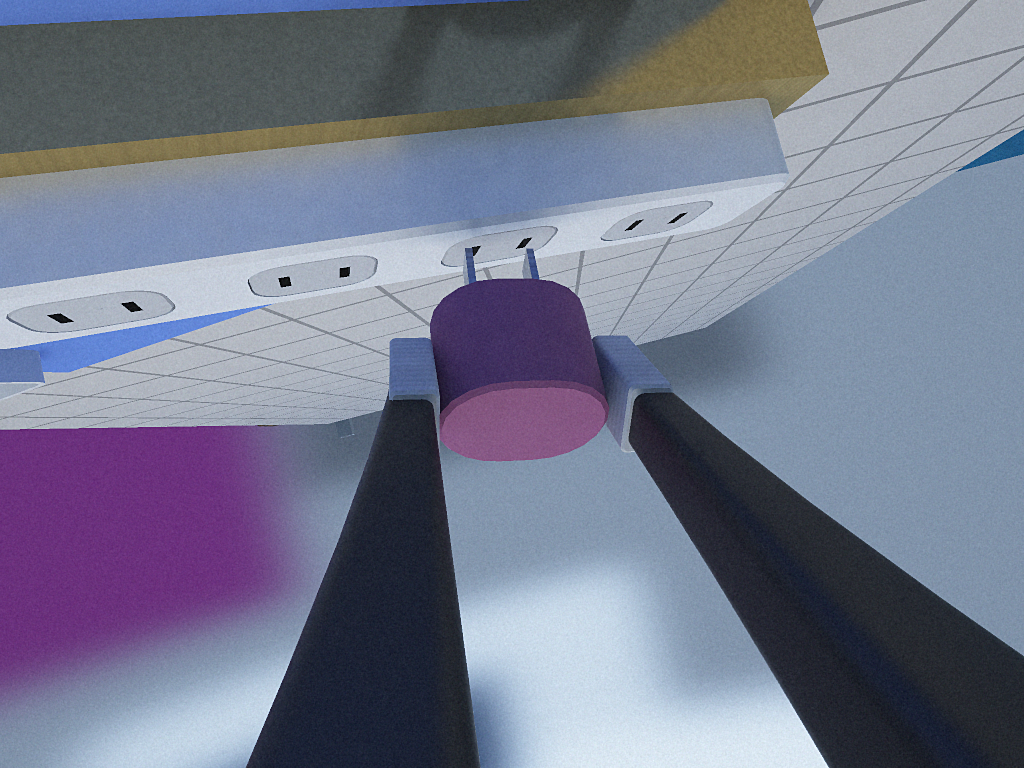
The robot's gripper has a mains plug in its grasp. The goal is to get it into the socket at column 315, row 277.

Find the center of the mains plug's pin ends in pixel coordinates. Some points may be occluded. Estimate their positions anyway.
(497, 258)
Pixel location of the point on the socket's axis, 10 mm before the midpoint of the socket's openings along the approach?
(325, 321)
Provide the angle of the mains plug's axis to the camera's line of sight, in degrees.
43
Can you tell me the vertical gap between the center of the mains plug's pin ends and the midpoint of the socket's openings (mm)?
7.1
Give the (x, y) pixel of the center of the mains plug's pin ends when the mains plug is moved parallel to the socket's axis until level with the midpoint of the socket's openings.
(489, 226)
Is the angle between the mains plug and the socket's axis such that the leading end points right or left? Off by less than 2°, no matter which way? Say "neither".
right
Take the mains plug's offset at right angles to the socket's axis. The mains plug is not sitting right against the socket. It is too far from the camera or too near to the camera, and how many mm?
Too near to the camera, by 9.5 mm.
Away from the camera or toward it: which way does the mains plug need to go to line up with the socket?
away
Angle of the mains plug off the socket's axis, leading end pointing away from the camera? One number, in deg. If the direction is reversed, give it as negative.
32
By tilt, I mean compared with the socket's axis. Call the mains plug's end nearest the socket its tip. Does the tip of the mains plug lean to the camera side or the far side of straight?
It leans to the far side, by 32°.
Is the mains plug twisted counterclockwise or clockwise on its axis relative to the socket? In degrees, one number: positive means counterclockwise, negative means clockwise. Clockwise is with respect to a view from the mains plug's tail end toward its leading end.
2
